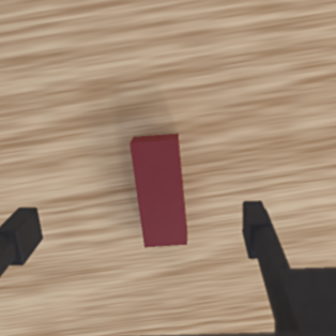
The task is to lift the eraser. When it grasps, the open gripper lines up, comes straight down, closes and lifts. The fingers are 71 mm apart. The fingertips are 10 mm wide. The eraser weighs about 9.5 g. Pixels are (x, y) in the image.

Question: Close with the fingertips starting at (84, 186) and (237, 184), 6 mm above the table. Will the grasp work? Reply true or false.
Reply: true
